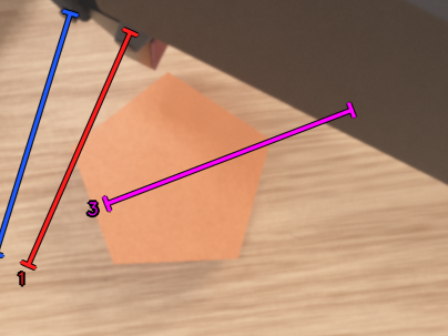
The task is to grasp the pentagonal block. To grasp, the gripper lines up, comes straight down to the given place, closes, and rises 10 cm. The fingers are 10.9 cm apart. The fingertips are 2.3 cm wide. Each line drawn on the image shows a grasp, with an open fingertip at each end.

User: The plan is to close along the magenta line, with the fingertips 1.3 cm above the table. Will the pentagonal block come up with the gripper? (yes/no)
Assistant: no
